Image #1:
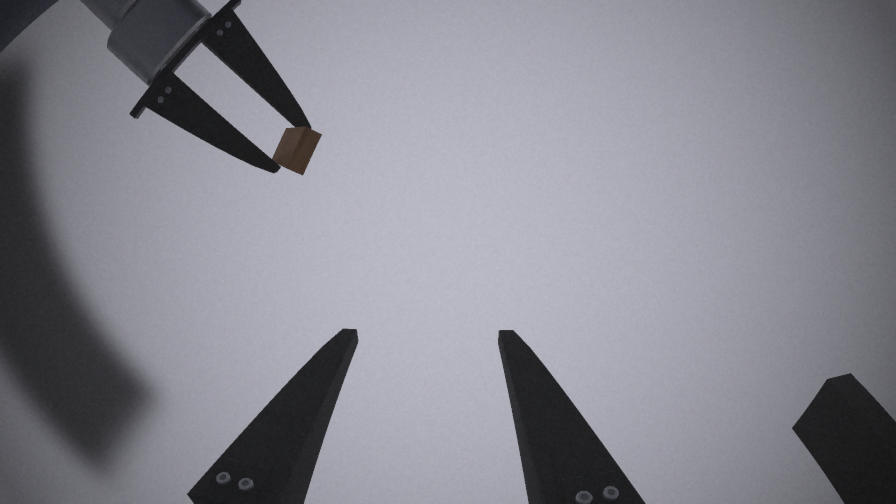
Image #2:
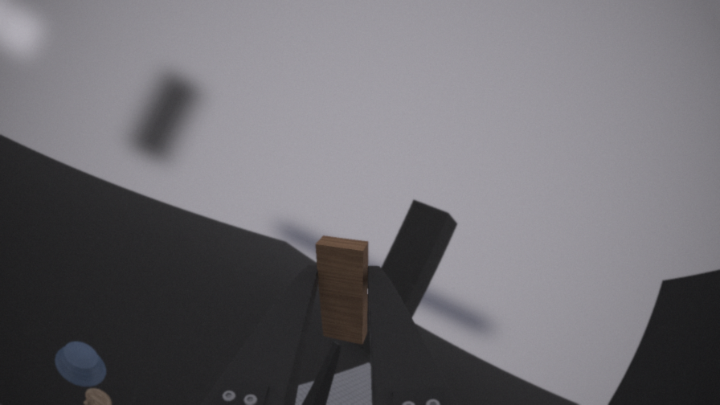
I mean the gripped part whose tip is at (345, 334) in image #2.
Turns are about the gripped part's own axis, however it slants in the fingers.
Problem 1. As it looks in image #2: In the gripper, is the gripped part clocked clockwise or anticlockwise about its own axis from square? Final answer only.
Clockwise
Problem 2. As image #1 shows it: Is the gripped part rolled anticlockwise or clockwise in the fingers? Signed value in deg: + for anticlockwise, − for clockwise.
16
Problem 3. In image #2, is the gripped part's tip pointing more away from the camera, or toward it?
Away
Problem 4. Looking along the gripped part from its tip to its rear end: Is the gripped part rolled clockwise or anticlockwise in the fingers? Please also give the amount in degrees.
Anticlockwise, 16°
